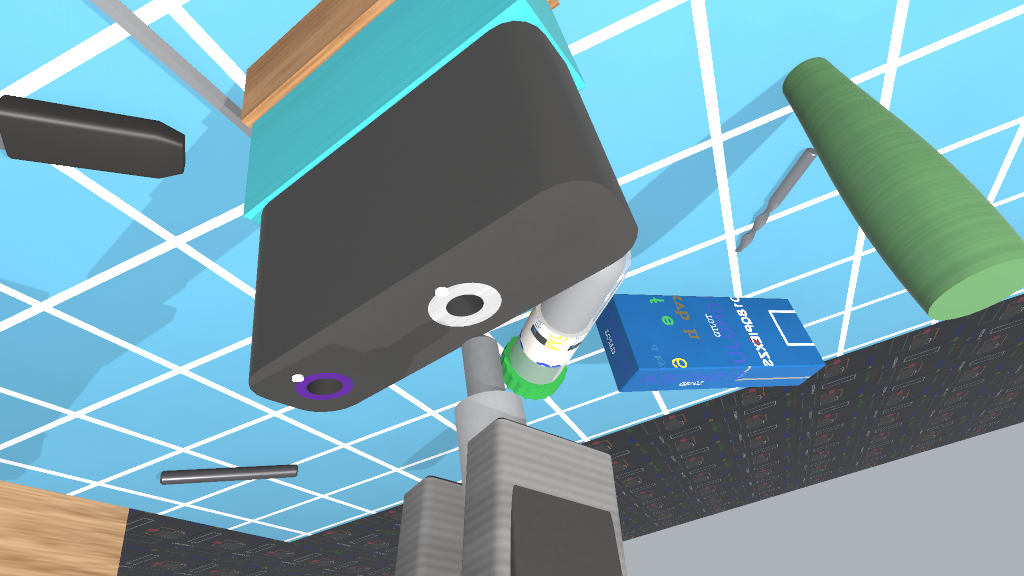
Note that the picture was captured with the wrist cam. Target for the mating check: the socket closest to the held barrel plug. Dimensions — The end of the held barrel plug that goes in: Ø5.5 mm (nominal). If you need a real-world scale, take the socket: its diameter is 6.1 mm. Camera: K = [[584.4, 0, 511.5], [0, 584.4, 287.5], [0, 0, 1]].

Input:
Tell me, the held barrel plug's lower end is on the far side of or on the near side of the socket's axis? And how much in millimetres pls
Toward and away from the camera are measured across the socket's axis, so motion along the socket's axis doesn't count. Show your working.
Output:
Leading end at x=478, y=341, socket at x=465, y=305
Gap along the axis ≈ 7.2 mm
Pushed straight in, it lands at x=471, y=303
Its miss has a component of 0.9 px to the near side
Scale that way ≈ 3.58 px/mm
Offset = 0.9 / 3.58 = 0.3 mm
Answer: 0.3 mm to the near side
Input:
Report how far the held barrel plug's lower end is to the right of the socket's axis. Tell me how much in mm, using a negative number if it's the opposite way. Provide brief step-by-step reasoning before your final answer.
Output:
Leading end at x=478, y=341, socket at x=465, y=305
Gap along the axis ≈ 7.2 mm
Pushed straight in, it lands at x=471, y=303
Its miss has a component of 6.9 px right
Scale that way ≈ 6.3 px/mm
Offset = 6.9 / 6.3 = 1.1 mm
Answer: 1.1
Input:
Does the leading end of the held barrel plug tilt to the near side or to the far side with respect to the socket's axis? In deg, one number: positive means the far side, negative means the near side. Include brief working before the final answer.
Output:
Leading end at x=478, y=341
10 mm back along its center line: x=487, y=401
If it were straight, that would be at x=490, y=401
The difference has a component of 0.8 px to the near side
At about 3.06 px/mm, that's 0.8 / 3.06 = 0.3 mm
Its rear end leans asin(0.3 / 10) = 2° that way, so its leading end points to the far side
Answer: 2
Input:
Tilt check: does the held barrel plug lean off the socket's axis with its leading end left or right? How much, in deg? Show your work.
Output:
Leading end at x=478, y=341
10 mm back along its center line: x=487, y=401
If it were straight, that would be at x=490, y=401
The difference has a component of 2.5 px left
At about 7.07 px/mm, that's 2.5 / 7.07 = 0.4 mm
Its rear end leans asin(0.4 / 10) = 2° that way, so its leading end points right
Answer: 2° right
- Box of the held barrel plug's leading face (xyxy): [466, 334, 491, 348]
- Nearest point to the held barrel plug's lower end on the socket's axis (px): x=472, y=344
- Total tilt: 2°
